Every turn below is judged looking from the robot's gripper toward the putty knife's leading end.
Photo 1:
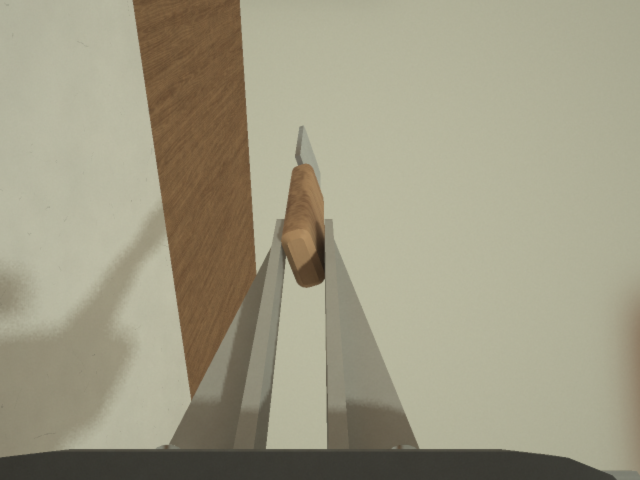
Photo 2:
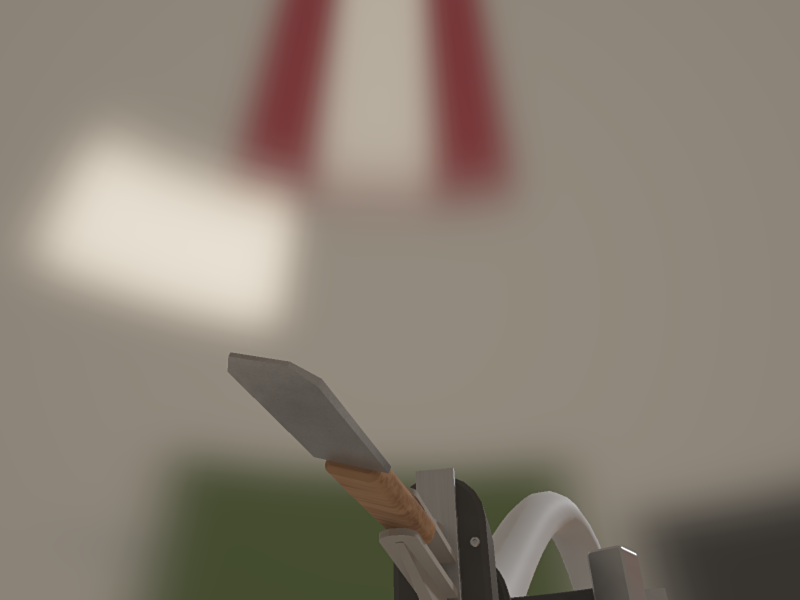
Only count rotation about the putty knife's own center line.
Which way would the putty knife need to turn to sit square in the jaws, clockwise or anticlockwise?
Clockwise

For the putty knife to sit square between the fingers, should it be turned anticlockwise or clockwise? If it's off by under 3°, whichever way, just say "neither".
Clockwise

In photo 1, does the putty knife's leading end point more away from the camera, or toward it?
Away
